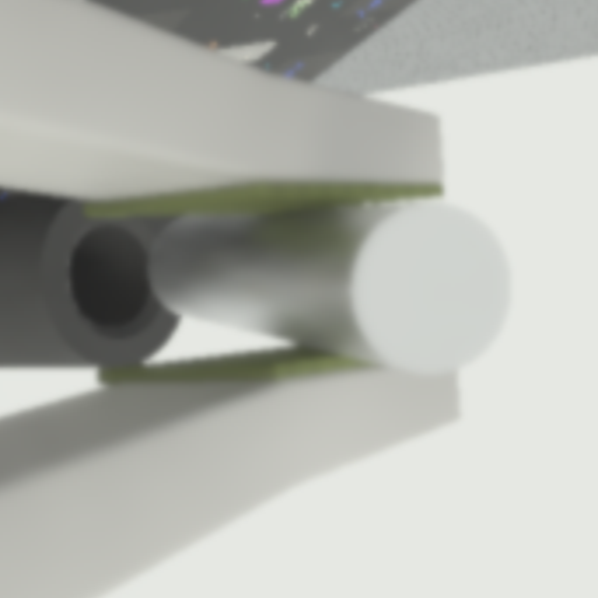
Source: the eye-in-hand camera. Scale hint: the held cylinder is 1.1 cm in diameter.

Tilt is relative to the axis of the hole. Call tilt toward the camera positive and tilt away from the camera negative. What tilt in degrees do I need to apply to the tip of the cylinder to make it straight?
+28°

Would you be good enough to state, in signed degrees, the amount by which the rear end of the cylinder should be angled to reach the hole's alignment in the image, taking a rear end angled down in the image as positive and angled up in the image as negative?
-2°

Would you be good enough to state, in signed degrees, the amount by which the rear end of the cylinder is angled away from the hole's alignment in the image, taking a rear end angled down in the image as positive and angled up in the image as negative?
+2°

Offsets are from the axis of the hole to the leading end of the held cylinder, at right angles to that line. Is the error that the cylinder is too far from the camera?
Yes

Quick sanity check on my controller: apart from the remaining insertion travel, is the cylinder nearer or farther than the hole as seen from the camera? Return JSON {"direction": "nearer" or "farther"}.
{"direction": "farther"}
